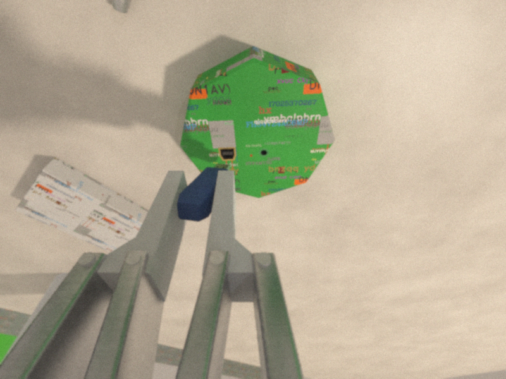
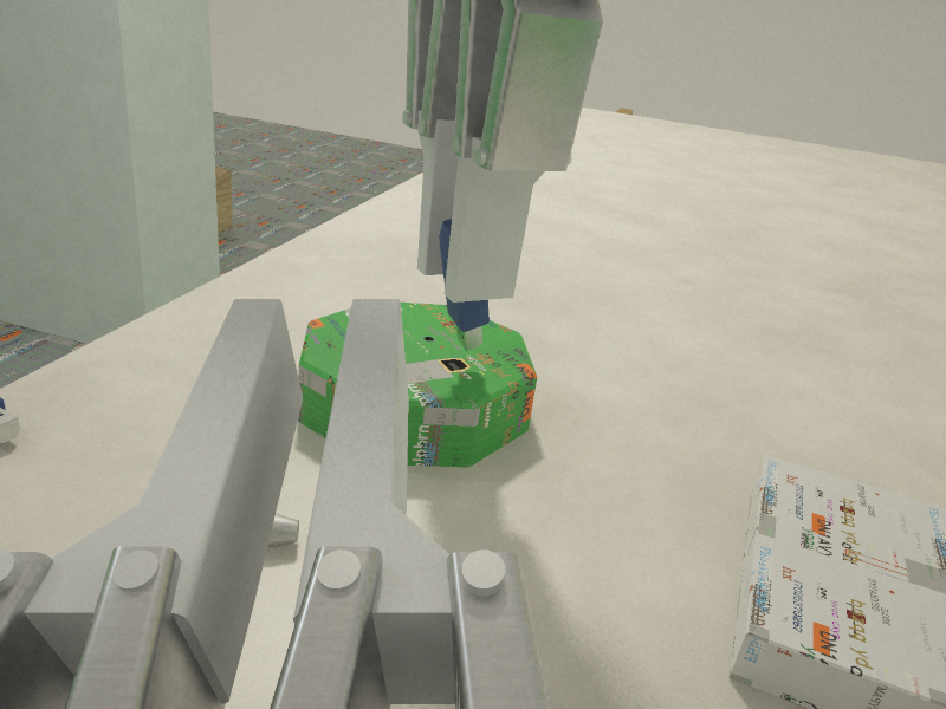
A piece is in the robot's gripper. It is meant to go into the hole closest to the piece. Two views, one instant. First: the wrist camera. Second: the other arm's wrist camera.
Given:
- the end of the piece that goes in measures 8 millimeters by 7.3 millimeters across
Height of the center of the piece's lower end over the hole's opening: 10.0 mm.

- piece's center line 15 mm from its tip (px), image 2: (468, 311)
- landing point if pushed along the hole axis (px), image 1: (224, 159)
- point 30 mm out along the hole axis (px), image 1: (223, 185)
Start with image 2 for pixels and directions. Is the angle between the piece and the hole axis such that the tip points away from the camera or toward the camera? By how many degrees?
away, 17°
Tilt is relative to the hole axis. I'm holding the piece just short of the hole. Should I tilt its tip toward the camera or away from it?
Toward the camera.
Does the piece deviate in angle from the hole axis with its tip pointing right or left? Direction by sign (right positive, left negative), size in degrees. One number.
9
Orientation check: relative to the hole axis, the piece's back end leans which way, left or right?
left
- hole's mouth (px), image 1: (227, 154)
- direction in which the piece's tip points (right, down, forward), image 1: [0.19, -0.43, 0.89]
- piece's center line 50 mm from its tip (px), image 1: (190, 209)
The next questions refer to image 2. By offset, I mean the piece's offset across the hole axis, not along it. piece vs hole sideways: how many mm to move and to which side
5.1 mm, left
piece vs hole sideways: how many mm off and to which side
5.1 mm, right
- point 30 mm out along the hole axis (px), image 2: (463, 291)
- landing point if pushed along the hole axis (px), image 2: (468, 365)
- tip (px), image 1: (223, 169)
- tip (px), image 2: (470, 342)
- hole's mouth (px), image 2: (454, 364)
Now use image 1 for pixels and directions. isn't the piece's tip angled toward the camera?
no
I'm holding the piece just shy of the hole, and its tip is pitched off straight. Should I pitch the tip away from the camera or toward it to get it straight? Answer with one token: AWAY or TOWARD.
TOWARD
